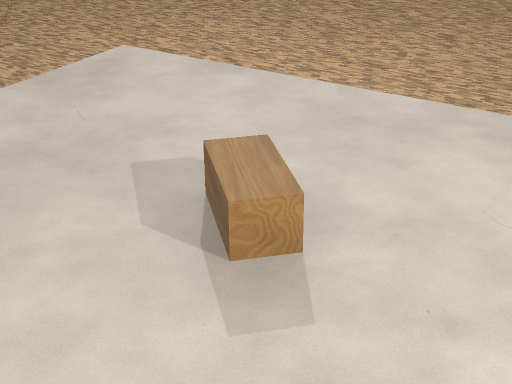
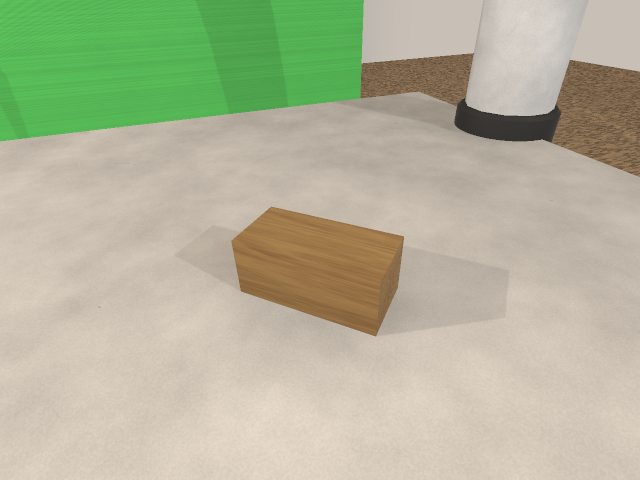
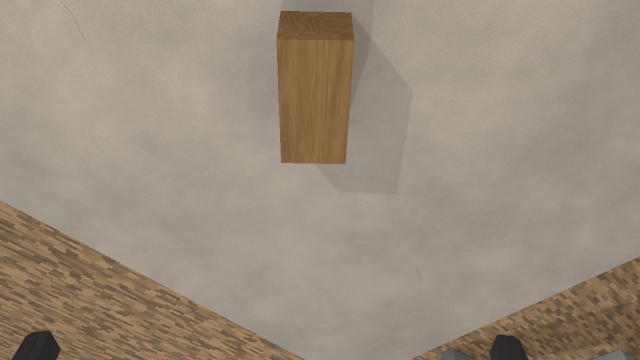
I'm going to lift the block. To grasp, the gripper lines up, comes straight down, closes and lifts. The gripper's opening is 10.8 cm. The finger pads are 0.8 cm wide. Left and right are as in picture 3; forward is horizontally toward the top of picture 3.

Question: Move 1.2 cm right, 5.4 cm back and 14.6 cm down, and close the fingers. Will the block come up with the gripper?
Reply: No

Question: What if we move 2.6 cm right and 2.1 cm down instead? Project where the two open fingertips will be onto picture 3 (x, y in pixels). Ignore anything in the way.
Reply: (179, 272) and (566, 276)

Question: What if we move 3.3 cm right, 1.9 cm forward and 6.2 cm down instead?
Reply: (217, 130) and (558, 134)

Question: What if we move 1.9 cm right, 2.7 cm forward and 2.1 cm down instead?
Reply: (129, 200) and (571, 204)
